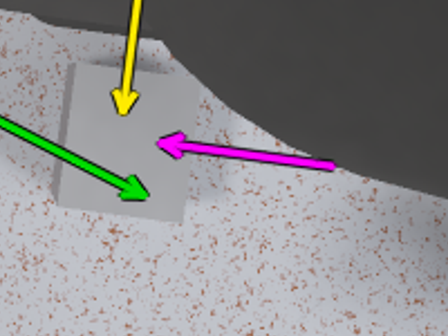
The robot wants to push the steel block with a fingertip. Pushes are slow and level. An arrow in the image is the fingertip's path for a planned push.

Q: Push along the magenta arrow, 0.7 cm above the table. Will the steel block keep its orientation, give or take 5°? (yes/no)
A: yes
